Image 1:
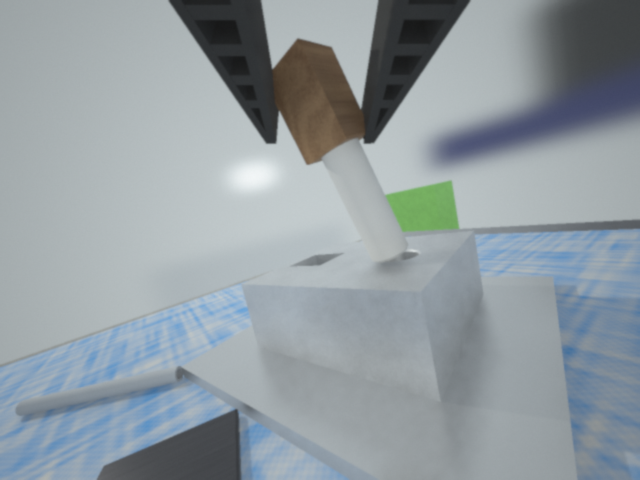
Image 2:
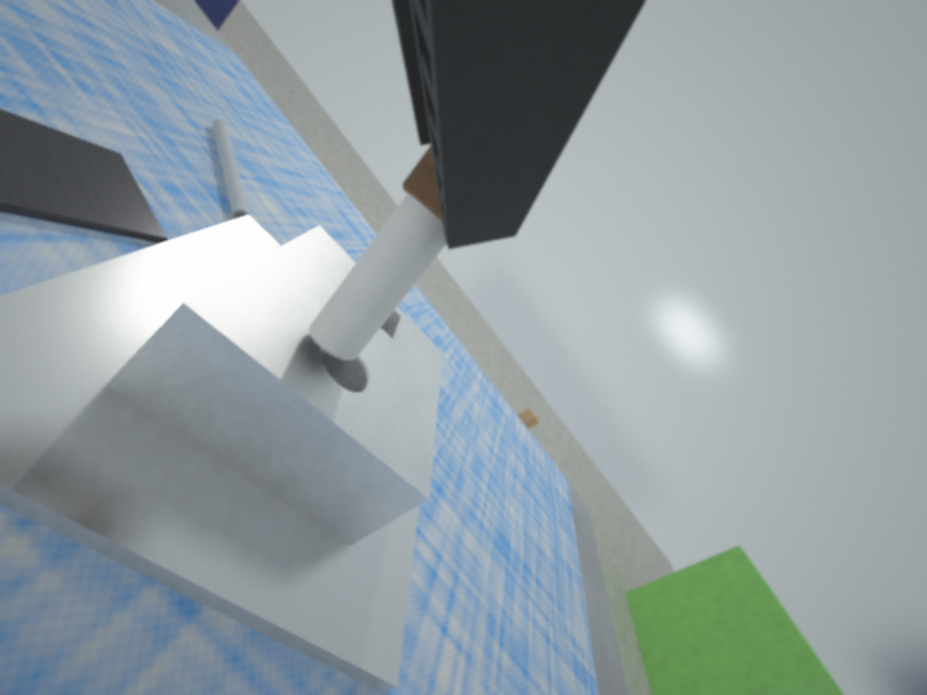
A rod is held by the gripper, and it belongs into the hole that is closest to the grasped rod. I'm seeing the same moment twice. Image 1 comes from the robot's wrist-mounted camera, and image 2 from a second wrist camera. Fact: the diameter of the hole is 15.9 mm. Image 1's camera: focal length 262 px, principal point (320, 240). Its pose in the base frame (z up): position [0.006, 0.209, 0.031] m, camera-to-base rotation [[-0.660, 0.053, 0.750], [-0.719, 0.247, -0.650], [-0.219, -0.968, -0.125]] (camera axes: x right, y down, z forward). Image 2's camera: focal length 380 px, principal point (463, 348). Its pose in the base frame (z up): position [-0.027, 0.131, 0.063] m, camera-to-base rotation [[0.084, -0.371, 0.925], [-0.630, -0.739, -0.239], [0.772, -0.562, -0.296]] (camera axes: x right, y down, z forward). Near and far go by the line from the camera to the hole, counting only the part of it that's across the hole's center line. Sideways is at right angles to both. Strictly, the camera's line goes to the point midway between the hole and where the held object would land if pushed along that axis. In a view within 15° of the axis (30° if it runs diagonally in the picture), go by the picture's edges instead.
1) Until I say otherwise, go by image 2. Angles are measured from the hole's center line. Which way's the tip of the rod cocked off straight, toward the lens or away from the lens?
Toward
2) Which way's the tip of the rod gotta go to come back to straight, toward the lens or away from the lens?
Away
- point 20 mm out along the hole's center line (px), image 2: (400, 323)
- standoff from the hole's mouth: 2.6 mm
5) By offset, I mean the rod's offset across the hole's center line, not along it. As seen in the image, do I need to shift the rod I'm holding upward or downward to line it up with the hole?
downward
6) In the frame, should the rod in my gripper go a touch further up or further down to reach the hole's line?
down
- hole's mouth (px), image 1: (397, 255)
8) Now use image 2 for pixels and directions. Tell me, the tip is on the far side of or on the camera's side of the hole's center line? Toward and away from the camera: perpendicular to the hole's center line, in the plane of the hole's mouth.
camera's side
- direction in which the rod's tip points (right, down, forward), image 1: [0.46, 0.88, 0.13]
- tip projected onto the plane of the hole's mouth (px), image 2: (325, 349)
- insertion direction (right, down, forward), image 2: [-0.77, 0.56, 0.30]
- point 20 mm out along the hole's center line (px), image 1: (388, 205)
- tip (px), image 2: (331, 344)
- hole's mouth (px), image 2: (347, 366)
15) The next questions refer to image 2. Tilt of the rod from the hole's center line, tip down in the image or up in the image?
down
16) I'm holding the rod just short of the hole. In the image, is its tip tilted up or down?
Down
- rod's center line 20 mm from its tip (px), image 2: (377, 284)
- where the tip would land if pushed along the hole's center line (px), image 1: (392, 261)
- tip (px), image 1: (390, 254)
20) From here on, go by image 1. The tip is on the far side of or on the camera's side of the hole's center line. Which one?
camera's side
